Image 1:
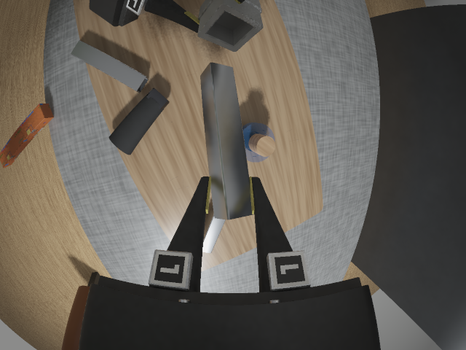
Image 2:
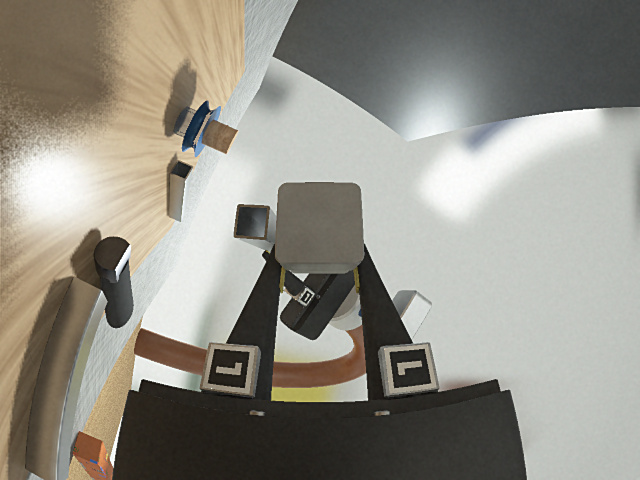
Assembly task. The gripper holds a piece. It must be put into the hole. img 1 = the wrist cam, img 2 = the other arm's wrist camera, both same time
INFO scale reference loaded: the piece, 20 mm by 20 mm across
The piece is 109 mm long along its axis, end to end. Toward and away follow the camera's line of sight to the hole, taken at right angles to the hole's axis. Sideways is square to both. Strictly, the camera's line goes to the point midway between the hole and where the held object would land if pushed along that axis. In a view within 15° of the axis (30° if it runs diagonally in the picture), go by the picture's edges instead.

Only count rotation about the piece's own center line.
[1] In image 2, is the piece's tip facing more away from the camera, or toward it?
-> toward

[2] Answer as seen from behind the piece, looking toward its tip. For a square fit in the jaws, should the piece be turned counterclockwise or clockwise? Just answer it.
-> counterclockwise
